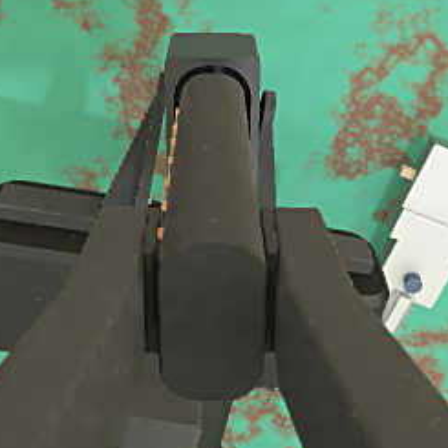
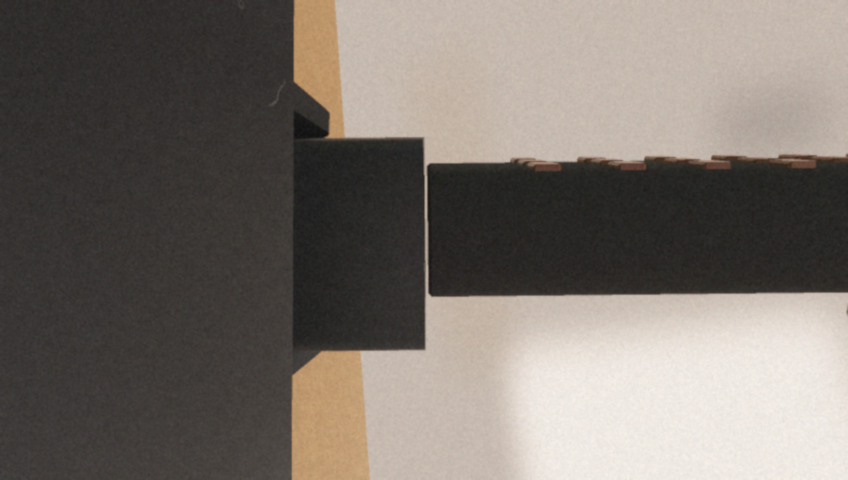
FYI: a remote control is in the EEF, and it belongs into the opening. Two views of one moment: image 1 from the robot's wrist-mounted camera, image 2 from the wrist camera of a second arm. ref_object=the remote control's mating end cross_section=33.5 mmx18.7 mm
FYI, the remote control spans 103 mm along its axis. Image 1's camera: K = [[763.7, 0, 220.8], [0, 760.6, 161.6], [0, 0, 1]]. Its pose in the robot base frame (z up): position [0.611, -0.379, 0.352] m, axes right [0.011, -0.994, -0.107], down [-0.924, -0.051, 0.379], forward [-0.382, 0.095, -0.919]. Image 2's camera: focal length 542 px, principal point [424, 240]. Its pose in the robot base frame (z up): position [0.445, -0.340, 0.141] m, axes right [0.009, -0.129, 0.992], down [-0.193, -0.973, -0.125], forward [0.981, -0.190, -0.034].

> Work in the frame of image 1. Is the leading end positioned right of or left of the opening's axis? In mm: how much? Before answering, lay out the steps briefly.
Leading end at [212, 127], opening at [212, 126]
Gap along the axis ≈ 0.4 mm
Pushed straight in, it lands at [212, 126]
Its miss has a component of 0.0 px left
Scale that way ≈ 3.35 px/mm
Offset = 0.0 / 3.35 = 0.0 mm
Answer: 0.0 mm
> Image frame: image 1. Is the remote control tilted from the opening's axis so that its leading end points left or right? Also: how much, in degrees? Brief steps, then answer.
Leading end at [212, 127]
50 mm back along its center line: [212, 197]
If it were straight, that would be at [212, 197]
The difference has a component of 0.0 px left
At about 4.21 px/mm, that's 0.0 / 4.21 = 0.0 mm
Its back end leans asin(0.0 / 50) = 0° that way
Answer: 0°
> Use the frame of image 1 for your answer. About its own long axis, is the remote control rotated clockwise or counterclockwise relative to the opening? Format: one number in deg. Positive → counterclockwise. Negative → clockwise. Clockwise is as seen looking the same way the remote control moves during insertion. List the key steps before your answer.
Across its leading end, its midline runs from [182, 127] to [242, 127]
Matched to the opening, that would run from [182, 127] to [242, 127]
So it's rolled about 0°
Answer: 0
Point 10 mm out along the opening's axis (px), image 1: [212, 138]
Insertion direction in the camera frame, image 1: [-0.01, -0.38, 0.93]
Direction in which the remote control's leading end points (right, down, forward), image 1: [-0.01, -0.38, 0.93]
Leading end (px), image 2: [427, 223]
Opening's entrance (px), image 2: [424, 223]
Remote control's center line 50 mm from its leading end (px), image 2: [732, 220]
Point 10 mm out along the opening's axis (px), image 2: [485, 223]
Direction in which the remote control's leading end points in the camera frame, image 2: [-1.00, 0.01, 0.01]
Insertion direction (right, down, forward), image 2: [-1.00, 0.01, 0.01]
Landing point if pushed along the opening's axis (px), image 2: [424, 223]
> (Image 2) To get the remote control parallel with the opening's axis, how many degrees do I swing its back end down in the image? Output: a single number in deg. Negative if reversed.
0
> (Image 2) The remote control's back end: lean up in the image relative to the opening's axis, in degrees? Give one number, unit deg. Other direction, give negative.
0
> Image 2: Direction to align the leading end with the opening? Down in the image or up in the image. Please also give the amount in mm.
0.0 mm
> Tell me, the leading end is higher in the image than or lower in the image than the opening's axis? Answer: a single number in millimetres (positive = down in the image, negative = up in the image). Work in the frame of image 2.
0.0
